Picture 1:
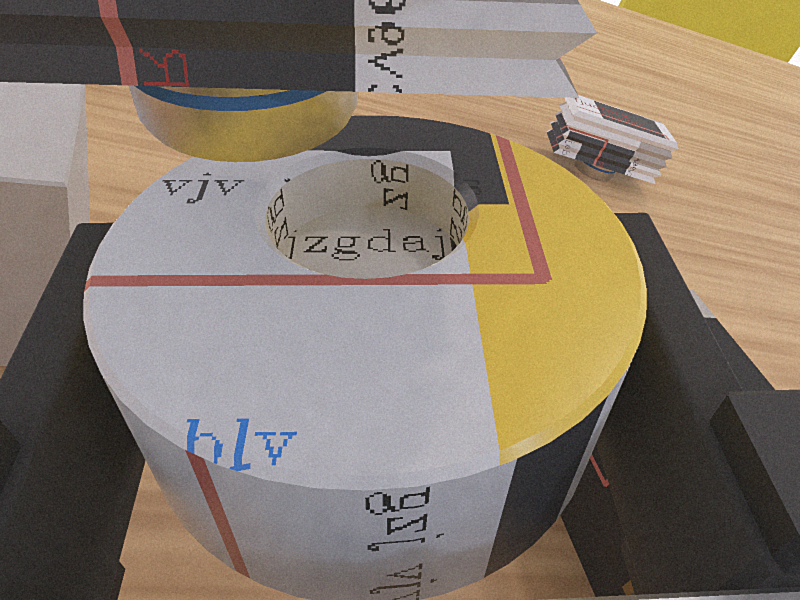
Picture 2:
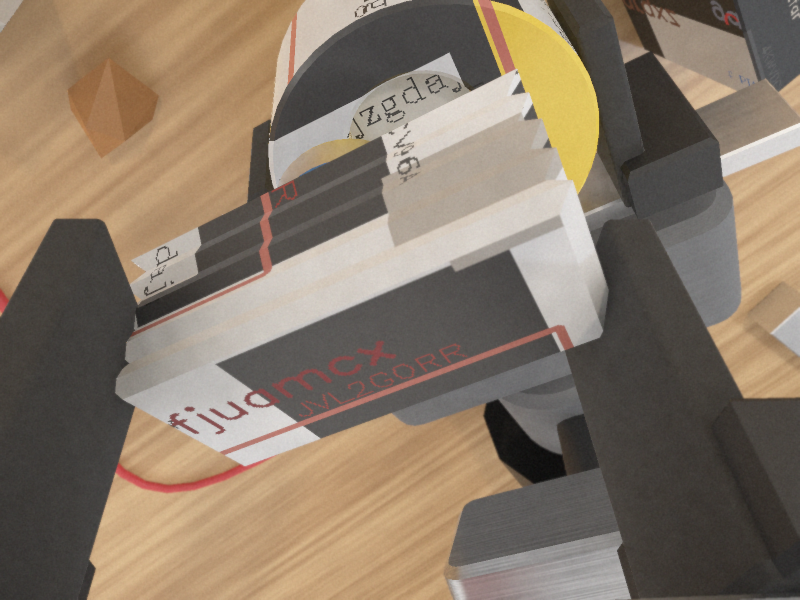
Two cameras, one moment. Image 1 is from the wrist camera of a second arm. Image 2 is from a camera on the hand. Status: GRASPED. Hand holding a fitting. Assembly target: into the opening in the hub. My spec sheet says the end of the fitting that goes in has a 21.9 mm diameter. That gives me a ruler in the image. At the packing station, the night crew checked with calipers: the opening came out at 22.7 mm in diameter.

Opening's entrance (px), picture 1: (367, 204)
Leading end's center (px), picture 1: (251, 104)
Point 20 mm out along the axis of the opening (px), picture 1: (362, 15)
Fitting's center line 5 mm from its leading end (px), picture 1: (244, 56)
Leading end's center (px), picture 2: (348, 196)
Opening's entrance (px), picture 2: (418, 142)
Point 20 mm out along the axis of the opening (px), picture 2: (434, 222)
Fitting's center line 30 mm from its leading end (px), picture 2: (367, 356)
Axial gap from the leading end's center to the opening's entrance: 10 mm
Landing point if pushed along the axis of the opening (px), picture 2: (346, 157)
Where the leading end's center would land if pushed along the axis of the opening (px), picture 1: (265, 188)

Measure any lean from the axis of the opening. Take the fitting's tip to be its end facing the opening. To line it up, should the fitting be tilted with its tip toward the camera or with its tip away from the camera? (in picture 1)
Tilt it 3° with its tip toward the camera.

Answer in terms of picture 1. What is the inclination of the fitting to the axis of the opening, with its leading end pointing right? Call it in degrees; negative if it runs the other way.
-1

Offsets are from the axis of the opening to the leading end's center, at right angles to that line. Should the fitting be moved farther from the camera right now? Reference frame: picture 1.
No

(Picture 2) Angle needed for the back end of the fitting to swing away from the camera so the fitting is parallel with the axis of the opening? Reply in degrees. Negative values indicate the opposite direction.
-2

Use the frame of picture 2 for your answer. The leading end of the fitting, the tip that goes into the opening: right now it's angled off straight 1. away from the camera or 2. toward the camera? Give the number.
2

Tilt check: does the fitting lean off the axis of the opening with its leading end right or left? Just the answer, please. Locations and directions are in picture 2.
Left
